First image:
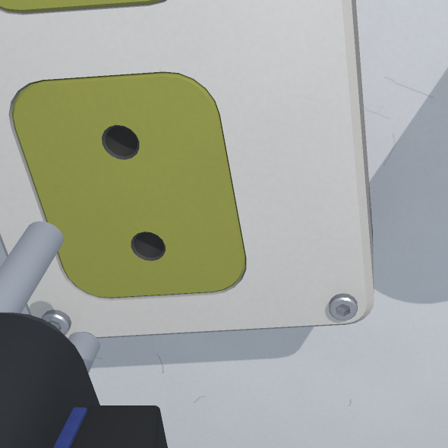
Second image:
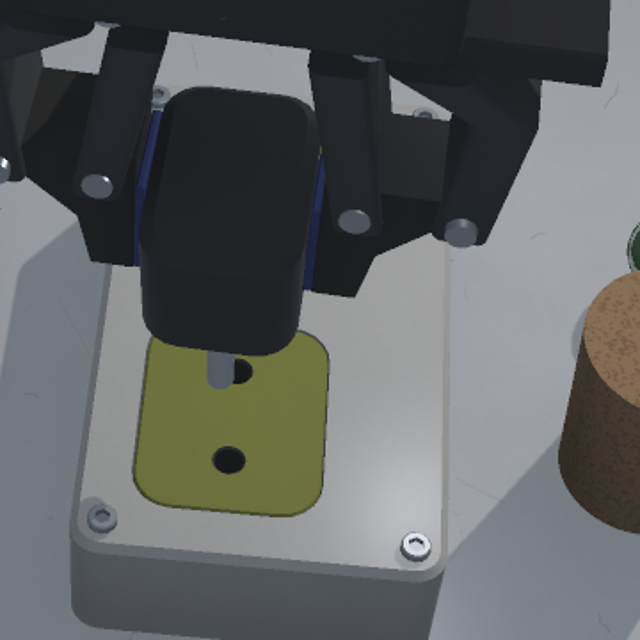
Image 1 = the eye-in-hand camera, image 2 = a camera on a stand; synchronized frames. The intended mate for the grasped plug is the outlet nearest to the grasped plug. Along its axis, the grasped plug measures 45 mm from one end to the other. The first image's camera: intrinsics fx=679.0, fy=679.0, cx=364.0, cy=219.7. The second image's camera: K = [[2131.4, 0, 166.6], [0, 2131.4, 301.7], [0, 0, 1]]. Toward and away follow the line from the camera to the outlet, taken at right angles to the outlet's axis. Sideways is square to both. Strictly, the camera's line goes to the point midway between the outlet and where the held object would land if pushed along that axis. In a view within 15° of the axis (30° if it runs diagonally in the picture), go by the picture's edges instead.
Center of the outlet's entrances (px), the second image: (232, 414)
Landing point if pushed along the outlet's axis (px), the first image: (125, 201)
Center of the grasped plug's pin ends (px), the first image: (67, 289)
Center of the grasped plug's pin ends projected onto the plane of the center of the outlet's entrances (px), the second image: (222, 417)
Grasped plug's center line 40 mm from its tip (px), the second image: (230, 189)
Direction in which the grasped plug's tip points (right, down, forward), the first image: [0.02, -0.60, 0.80]
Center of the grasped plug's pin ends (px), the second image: (228, 329)
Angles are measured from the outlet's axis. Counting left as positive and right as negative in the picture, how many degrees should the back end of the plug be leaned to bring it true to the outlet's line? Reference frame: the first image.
4°
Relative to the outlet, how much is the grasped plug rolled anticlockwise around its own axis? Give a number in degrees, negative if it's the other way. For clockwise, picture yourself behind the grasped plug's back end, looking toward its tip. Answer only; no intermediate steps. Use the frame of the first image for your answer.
-4
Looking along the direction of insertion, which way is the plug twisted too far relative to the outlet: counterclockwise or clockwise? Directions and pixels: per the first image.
clockwise
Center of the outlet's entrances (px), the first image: (135, 196)
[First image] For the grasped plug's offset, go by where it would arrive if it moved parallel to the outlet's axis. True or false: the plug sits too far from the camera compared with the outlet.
True
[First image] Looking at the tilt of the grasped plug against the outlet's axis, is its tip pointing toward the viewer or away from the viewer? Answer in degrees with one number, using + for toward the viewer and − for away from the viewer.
7
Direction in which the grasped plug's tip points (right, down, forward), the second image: [0.02, 0.52, 0.85]
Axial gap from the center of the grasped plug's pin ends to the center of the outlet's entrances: 24.7 mm
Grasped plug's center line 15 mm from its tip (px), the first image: (18, 380)
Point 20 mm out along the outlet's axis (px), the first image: (91, 264)
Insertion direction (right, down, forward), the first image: [0.00, -0.49, 0.87]
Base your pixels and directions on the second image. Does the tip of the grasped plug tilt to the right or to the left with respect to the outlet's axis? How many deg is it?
Right, 2°
